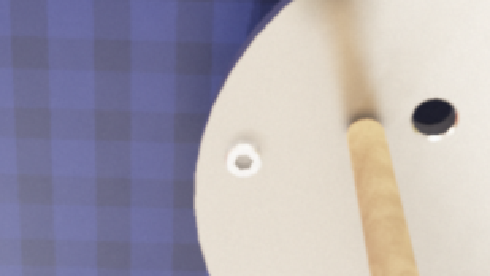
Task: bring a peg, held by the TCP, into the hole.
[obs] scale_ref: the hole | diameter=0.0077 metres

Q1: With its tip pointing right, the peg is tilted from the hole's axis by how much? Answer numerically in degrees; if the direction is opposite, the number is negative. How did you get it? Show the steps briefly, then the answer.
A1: Tip at (365, 135)
30 mm back along its center line: (392, 262)
If it were straight, that would be at (392, 262)
The difference has a component of 0.0 px left
At about 7.06 px/mm, that's 0.0 / 7.06 = 0.0 mm
Its rear end leans asin(0.0 / 30) = 0° that way
Answer: 0
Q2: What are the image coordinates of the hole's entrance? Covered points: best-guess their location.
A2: (434, 119)
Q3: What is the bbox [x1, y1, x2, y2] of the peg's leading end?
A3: [346, 119, 385, 152]
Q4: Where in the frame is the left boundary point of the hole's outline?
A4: (413, 124)
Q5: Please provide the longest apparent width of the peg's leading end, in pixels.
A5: 39 px
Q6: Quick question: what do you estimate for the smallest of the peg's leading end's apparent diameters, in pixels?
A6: 33 px
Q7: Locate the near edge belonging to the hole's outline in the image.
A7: (430, 100)
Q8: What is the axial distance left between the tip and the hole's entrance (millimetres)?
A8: 1.3 mm
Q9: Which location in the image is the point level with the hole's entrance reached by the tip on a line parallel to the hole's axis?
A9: (365, 131)
